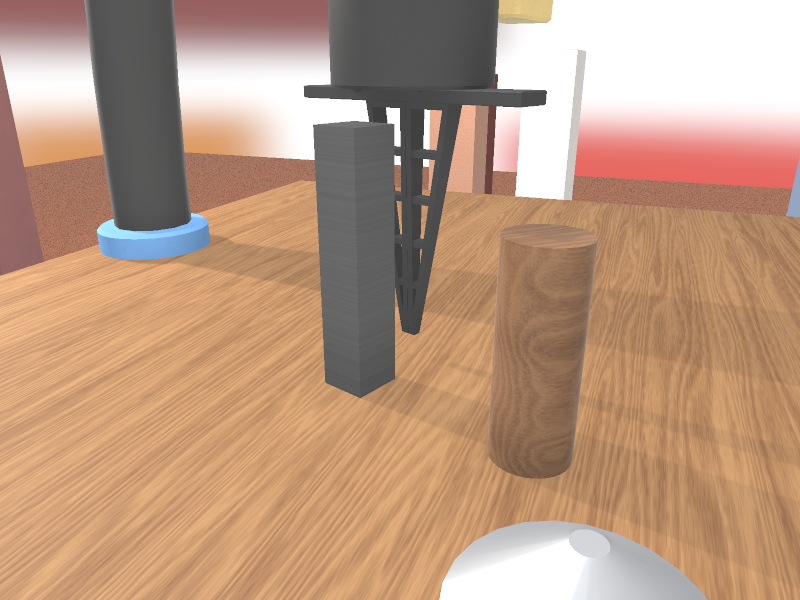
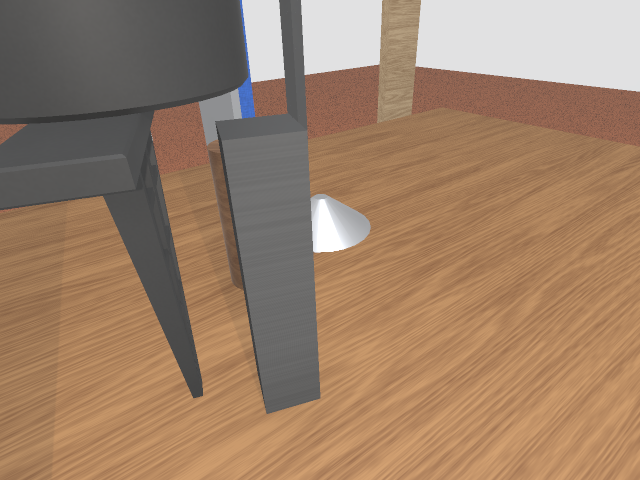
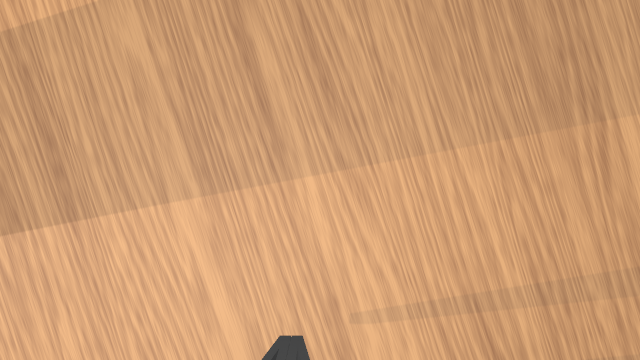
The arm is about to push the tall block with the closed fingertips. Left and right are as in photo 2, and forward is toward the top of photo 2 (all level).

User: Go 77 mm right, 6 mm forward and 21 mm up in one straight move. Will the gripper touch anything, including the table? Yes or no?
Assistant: Yes
